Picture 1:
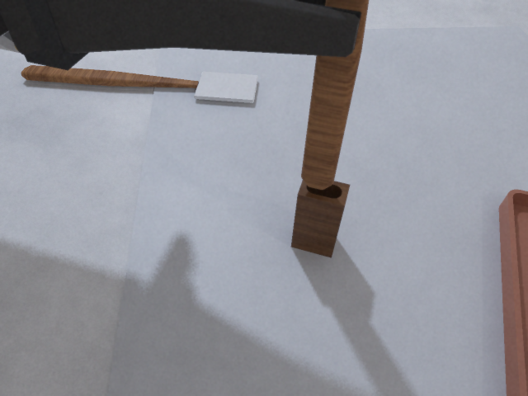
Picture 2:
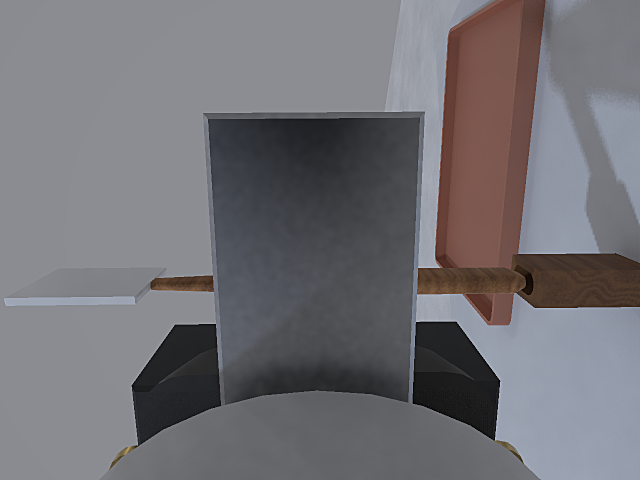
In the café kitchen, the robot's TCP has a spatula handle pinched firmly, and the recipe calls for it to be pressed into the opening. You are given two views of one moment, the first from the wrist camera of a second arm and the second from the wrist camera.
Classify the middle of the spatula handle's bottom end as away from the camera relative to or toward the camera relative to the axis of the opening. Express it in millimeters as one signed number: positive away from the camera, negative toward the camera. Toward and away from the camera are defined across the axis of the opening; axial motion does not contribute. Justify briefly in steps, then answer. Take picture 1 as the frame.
Picture 1: leading end at (316, 185), opening at (324, 189)
Picture 2: leading end at (520, 279), opening at (523, 279)
Let g be the gap along the axis, d the offset away from picture 1's camera, and s the offset to the right in picture 1
s ≈ -3.6 mm
In picture 1 it looks 1.1 mm out along the axis: 0.7 g + 0.72 d + 0.01 s = 1.1
In picture 2 it looks 0.0 mm across the axis (down is positive): 0.97 d - 0.24 s = 0.0
Solving: g = 2.5 mm, d = -0.9 mm
Answer: -0.9
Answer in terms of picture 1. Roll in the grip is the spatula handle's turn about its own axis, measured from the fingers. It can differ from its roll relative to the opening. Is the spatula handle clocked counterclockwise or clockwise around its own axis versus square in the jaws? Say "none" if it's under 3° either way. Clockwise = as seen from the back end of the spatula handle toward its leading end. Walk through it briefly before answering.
Across its leading end, its midline runs from (306, 182) to (325, 187)
Square in the fingers, that would run from (306, 182) to (325, 187)
So it's rolled about 0°
Answer: none
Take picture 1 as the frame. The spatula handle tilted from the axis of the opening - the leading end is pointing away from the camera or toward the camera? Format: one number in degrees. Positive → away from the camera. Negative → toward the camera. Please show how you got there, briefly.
Leading end at (316, 185)
50 mm back along its center line: (334, 80)
If it were straight, that would be at (334, 80)
The difference has a component of 0.0 px away from the camera
At about 1.67 px/mm, that's 0.0 / 1.67 = 0.0 mm
Its back end leans asin(0.0 / 50) = 0° that way
Answer: 0
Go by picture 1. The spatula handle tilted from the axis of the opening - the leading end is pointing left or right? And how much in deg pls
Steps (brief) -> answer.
Leading end at (316, 185)
50 mm back along its center line: (334, 80)
If it were straight, that would be at (334, 80)
The difference has a component of 0.3 px left
At about 3.06 px/mm, that's 0.3 / 3.06 = 0.1 mm
Its back end leans asin(0.1 / 50) = 0° that way
Answer: 0°
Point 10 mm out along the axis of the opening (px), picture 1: (327, 172)
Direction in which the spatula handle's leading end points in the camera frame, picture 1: [-0.02, 0.67, 0.74]
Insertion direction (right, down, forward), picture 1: [-0.03, 0.67, 0.74]
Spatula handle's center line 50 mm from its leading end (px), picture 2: (372, 281)
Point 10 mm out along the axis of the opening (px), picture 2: (494, 280)
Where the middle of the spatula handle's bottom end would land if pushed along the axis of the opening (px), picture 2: (528, 279)
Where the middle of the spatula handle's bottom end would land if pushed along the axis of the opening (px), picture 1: (315, 189)
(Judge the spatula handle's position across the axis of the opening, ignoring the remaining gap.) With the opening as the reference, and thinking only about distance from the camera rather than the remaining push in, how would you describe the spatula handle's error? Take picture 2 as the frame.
Closer to the camera than the target
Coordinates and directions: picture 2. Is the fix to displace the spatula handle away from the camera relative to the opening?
Yes
